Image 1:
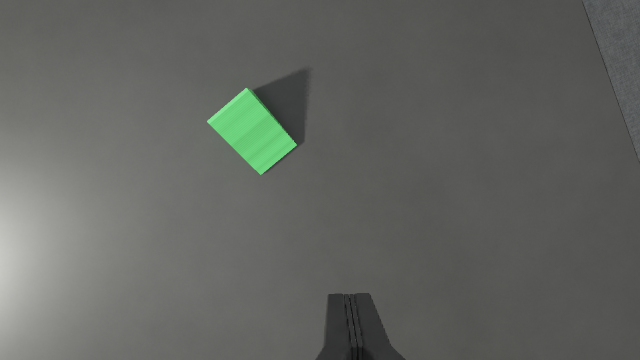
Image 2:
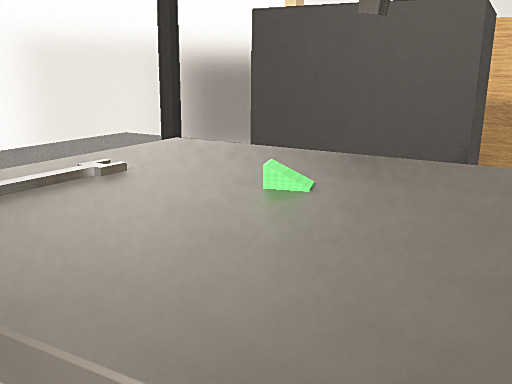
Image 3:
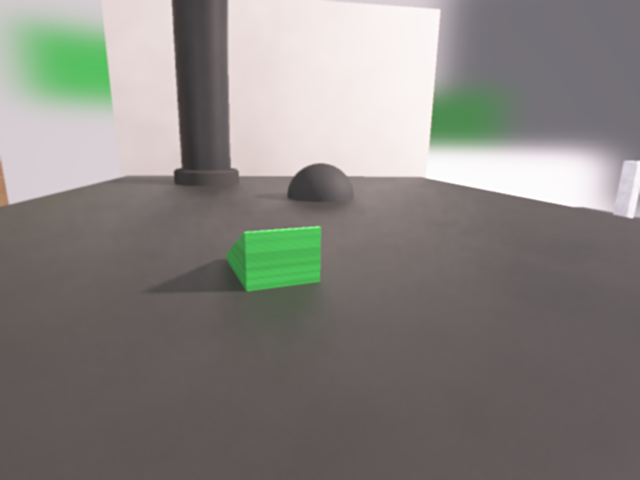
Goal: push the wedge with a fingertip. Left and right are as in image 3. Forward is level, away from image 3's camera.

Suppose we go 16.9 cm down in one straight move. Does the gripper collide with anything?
Yes.
